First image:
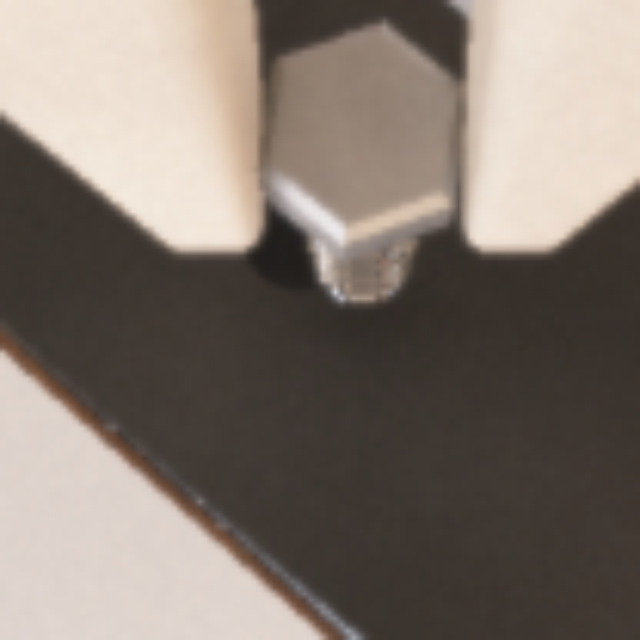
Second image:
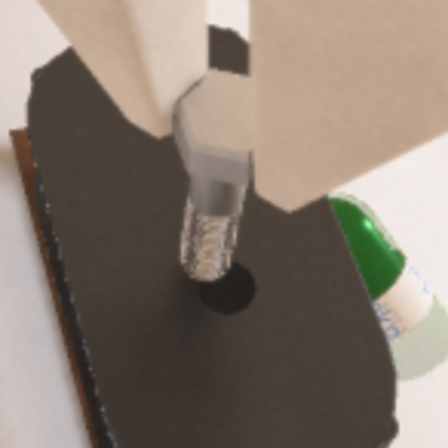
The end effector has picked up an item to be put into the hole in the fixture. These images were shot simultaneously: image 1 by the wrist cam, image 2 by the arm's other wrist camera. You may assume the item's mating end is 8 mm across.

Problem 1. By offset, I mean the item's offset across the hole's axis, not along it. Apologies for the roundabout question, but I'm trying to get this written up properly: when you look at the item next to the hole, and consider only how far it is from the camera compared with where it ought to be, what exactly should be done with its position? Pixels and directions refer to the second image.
Move it closer to the camera
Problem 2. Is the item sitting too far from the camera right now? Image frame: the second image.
Yes
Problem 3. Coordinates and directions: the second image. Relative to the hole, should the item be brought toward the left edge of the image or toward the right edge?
It should be brought toward the right edge.
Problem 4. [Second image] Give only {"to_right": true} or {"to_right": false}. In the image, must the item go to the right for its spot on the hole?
{"to_right": true}
